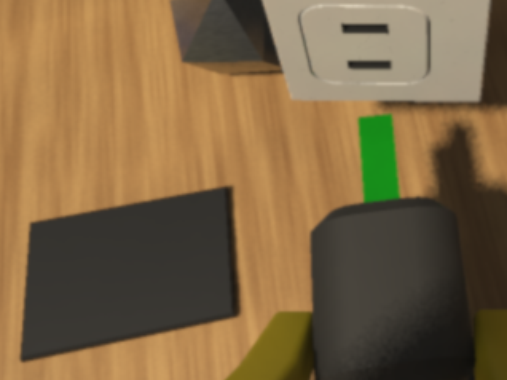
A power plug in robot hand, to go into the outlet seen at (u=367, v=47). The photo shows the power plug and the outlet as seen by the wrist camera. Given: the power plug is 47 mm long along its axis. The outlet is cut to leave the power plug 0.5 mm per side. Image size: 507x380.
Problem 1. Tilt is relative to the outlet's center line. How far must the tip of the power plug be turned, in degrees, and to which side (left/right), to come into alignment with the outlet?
7 degrees, right

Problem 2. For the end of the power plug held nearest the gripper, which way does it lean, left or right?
right

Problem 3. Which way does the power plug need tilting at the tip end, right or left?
Right

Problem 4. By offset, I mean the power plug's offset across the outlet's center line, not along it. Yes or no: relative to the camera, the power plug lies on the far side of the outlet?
Yes

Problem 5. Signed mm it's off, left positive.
-2.7 mm
